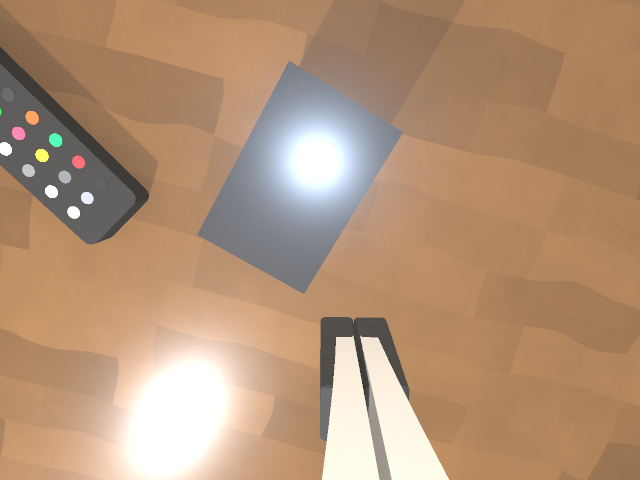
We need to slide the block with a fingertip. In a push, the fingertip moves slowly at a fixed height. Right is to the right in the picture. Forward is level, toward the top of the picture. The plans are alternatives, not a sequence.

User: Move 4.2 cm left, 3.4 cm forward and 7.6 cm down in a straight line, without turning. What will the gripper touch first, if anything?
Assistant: The block

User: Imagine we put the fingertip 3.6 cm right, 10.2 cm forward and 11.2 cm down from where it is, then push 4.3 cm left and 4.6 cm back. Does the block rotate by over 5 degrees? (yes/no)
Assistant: no

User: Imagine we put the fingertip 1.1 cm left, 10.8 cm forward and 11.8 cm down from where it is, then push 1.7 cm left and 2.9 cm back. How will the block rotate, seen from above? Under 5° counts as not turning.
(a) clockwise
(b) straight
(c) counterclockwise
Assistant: c

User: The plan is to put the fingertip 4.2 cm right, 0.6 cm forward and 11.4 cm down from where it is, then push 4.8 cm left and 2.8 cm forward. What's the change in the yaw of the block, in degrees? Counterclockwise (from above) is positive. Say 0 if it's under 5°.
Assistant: 0

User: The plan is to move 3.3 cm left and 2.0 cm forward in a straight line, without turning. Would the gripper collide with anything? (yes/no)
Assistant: no
